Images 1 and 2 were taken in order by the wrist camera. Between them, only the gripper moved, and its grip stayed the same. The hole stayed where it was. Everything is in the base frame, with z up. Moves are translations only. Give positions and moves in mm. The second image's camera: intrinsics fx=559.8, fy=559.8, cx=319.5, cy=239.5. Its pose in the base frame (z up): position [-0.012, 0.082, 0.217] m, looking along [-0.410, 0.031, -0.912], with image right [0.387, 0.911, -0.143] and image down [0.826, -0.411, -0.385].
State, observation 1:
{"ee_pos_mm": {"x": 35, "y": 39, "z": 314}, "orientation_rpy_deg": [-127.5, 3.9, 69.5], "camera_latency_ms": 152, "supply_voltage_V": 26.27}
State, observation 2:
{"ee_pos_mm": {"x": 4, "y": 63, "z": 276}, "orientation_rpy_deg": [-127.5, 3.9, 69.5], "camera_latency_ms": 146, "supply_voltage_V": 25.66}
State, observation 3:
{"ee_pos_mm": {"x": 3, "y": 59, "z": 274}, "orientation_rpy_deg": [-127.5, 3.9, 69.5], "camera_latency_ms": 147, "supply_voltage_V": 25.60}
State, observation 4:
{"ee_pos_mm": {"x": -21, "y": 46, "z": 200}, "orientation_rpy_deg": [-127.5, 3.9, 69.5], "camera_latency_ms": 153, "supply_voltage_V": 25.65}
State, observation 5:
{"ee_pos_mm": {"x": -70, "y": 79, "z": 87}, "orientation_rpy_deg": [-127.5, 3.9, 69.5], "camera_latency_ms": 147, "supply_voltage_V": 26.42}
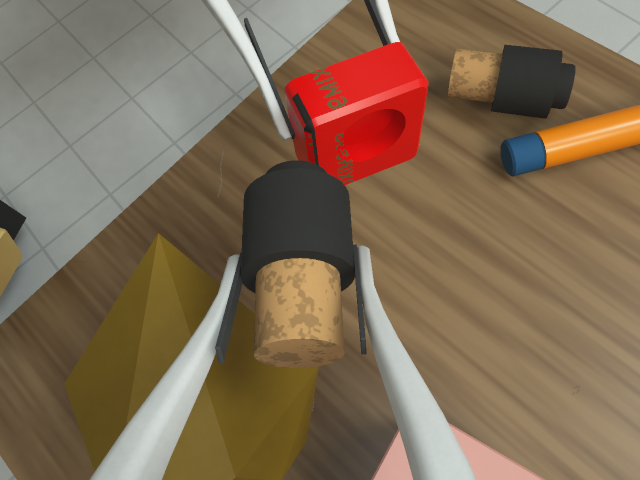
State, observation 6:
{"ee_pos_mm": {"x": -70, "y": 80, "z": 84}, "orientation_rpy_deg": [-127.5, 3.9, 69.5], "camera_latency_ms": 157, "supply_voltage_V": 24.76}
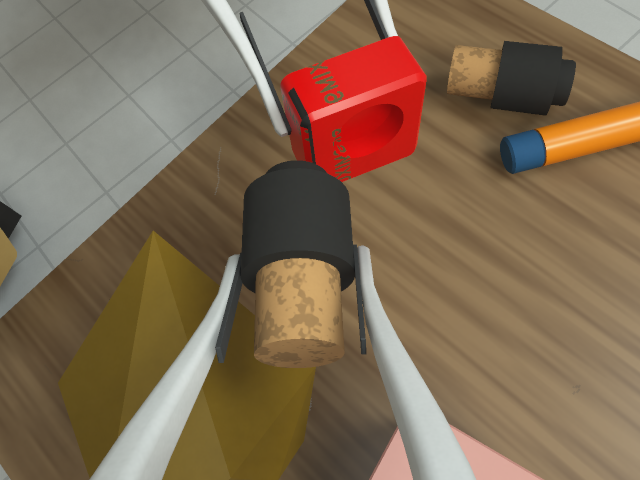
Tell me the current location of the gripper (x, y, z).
{"x": -70, "y": 80, "z": 84}

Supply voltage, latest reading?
24.76 V

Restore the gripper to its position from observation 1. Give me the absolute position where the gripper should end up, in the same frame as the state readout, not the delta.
{"x": 35, "y": 39, "z": 314}

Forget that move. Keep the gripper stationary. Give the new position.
{"x": -70, "y": 80, "z": 84}

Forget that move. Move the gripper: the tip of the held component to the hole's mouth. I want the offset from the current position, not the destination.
{"x": -5, "y": 24, "z": 0}
